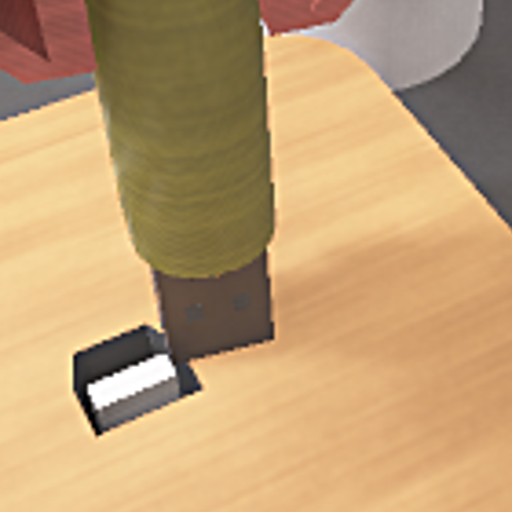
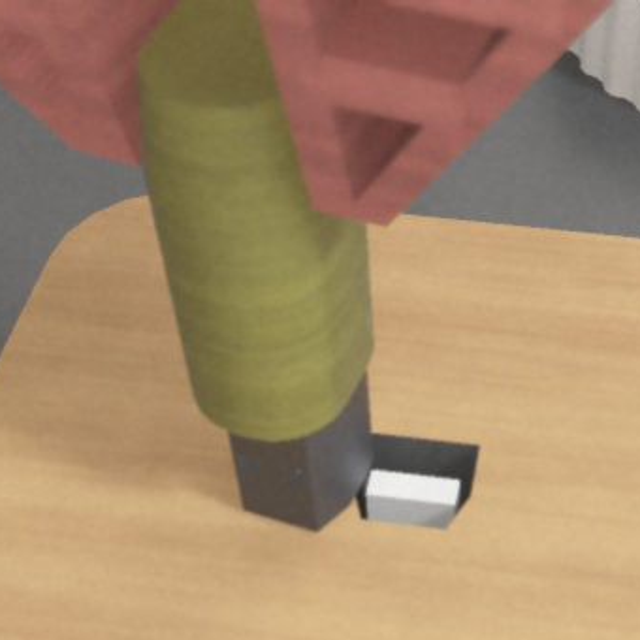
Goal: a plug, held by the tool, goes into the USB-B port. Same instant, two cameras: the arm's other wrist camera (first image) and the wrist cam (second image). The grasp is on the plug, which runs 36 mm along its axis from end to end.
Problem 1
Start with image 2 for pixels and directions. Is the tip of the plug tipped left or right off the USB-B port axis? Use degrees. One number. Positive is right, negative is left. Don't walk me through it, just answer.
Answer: 0

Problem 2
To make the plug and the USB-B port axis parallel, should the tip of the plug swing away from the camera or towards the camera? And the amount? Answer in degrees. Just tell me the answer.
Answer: 0 degrees

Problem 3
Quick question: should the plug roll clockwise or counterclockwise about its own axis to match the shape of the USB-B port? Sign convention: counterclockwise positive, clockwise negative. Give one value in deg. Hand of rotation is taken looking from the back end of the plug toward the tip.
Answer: 11
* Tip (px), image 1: (212, 318)
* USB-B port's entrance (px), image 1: (130, 374)
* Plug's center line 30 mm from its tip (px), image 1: (168, 4)
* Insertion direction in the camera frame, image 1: [-0.01, 0.64, 0.77]
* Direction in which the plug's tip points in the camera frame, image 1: [-0.01, 0.64, 0.77]
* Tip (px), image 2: (302, 484)
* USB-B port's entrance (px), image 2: (412, 480)
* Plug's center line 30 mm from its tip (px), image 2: (253, 140)
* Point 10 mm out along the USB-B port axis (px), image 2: (409, 385)
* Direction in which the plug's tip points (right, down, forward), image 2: [-0.01, 0.64, 0.77]
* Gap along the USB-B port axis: 0.2 mm
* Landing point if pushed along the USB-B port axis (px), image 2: (302, 486)
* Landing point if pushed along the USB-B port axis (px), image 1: (213, 319)
